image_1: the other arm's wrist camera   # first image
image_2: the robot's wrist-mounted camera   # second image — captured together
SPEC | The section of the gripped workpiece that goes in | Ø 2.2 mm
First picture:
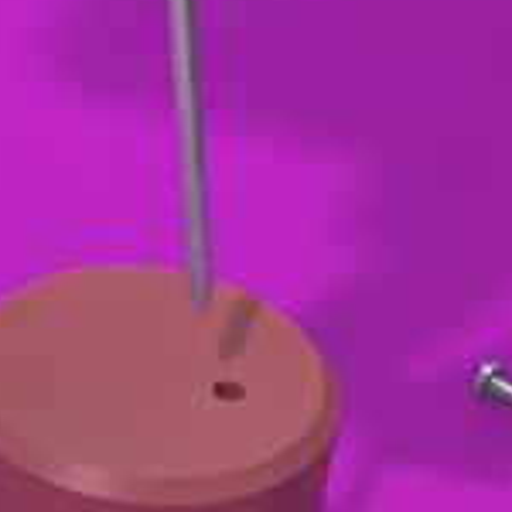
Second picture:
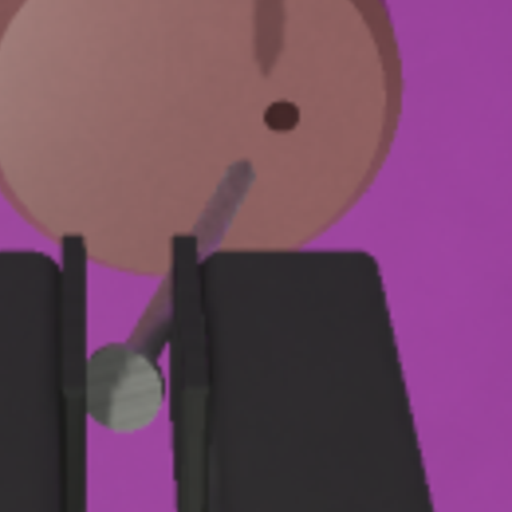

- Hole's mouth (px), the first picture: (228, 390)
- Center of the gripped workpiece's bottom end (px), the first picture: (203, 319)
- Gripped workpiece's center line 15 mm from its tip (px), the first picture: (191, 155)
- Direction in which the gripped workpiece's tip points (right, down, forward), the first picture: [0.07, 0.97, 0.22]
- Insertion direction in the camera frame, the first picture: [-0.10, 0.85, 0.52]
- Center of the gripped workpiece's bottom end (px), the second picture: (248, 161)
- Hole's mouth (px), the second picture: (281, 116)
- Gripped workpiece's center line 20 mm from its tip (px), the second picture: (200, 246)
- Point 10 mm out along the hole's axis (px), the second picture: (292, 186)
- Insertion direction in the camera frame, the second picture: [-0.02, -0.35, 0.94]
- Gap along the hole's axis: 7 mm
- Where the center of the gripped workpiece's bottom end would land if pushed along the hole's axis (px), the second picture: (242, 114)
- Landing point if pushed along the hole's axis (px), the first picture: (194, 381)
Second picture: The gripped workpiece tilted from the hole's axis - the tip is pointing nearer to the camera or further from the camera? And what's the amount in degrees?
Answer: 18° further
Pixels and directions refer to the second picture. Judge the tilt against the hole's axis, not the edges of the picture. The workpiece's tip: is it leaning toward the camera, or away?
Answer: away
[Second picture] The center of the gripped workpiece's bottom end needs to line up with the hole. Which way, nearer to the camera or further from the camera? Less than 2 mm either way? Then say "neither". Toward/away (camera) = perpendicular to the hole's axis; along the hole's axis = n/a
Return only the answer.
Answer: neither
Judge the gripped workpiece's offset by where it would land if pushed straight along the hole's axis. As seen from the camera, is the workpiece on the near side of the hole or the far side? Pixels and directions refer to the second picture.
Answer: near
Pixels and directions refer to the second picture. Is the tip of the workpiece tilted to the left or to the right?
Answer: The tip is tilted to the right.
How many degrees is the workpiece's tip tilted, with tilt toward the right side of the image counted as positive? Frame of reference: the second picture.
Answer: 11°
